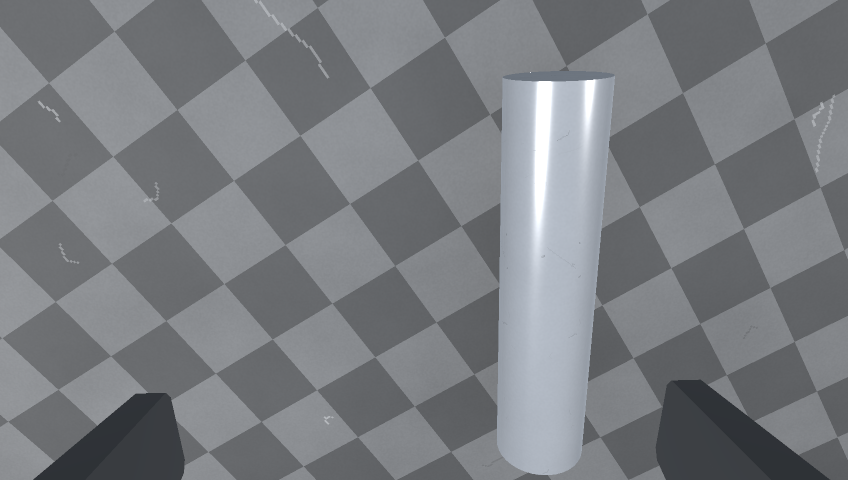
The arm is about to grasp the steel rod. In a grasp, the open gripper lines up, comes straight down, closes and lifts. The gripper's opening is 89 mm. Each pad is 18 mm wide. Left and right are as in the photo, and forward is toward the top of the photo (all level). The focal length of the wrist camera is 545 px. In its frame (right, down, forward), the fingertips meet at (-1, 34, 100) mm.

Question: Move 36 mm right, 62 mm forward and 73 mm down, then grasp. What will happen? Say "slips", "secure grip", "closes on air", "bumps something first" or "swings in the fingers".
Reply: swings in the fingers

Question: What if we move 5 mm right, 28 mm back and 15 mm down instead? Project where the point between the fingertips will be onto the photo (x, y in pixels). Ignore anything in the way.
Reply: (440, 479)

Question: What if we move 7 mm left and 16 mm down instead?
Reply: (387, 371)

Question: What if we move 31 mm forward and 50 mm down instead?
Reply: (417, 185)
